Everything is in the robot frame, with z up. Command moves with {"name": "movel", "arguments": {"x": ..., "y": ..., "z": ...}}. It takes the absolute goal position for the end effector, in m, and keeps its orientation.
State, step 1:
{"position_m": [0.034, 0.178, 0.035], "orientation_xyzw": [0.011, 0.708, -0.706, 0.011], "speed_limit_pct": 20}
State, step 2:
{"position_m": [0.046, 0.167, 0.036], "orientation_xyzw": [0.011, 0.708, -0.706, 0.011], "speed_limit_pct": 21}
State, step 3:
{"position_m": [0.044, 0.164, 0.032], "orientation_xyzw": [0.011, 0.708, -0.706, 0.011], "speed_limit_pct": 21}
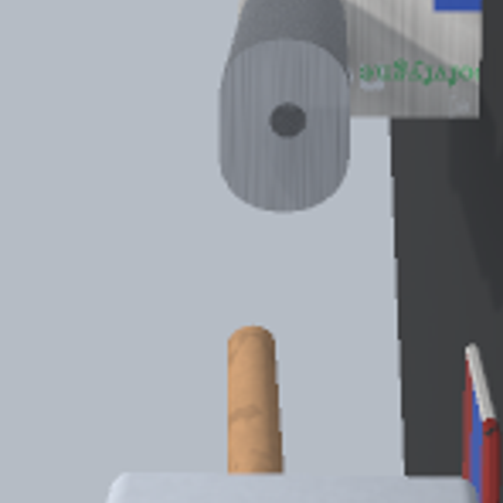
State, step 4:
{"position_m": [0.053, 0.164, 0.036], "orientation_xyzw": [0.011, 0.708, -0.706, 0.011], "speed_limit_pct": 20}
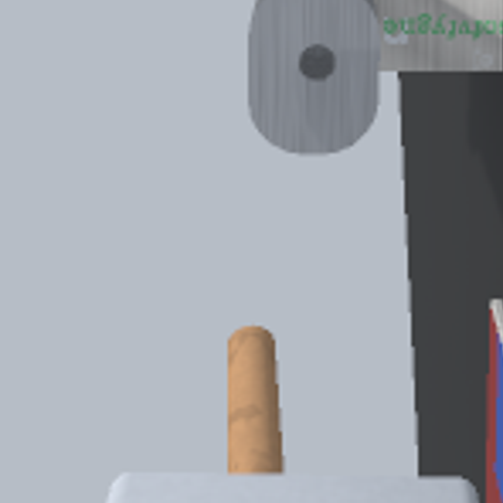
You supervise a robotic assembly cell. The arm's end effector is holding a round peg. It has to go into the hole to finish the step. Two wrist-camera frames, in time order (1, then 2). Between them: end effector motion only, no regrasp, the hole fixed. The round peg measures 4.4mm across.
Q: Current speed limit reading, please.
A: 20%
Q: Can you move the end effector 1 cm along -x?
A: {"name": "movel", "arguments": {"x": 0.043, "y": 0.164, "z": 0.036}}
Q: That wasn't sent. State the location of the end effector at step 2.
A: [0.046, 0.167, 0.036]
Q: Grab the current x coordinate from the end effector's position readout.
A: 0.053
